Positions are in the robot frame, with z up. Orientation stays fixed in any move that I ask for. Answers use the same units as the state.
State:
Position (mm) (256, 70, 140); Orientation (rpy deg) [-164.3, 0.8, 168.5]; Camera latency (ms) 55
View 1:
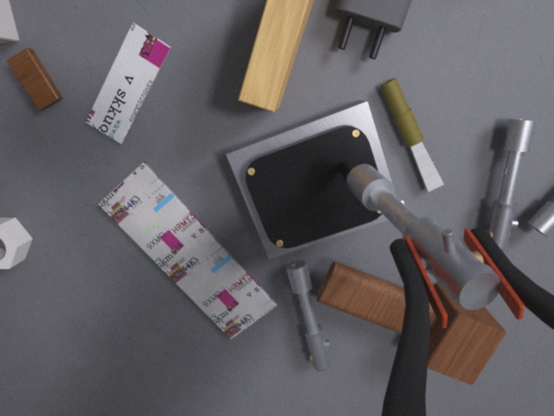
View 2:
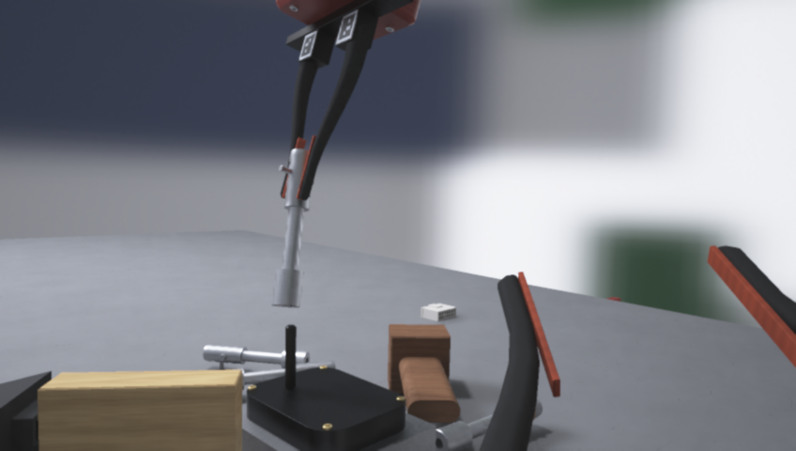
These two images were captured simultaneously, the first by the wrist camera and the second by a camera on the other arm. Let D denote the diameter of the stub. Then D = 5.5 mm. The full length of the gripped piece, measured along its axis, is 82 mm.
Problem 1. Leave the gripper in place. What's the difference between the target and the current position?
(0, 0, 0)
